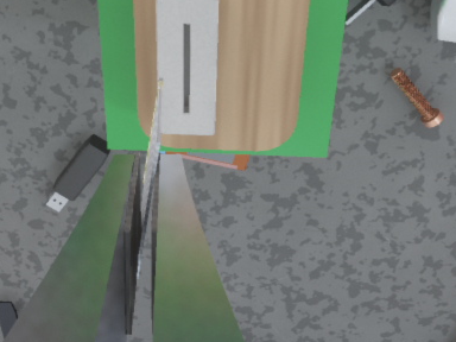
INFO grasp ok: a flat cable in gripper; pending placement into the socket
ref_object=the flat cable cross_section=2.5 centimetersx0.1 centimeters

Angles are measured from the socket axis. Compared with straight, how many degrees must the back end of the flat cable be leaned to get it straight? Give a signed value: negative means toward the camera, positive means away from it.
+16°

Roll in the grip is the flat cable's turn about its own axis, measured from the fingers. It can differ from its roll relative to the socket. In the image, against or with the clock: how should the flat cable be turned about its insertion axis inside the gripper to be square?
against the clock

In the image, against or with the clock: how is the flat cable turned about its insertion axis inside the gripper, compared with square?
with the clock

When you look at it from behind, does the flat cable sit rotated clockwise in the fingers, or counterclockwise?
clockwise

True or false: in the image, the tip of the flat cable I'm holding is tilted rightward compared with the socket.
False

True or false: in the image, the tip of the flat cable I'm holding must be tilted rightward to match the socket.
True

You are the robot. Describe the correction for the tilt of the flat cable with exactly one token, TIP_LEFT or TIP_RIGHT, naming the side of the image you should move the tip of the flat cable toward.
TIP_RIGHT

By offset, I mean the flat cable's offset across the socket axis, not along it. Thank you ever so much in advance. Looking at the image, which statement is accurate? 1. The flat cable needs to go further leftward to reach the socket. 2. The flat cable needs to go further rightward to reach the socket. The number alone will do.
2

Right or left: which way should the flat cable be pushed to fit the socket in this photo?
It should be pushed to the right.

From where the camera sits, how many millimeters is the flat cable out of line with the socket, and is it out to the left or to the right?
6 mm, to the left

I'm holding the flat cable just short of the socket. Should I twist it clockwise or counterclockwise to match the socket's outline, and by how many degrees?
Counterclockwise, 9 degrees.

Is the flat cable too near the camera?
No

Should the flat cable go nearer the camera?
Yes
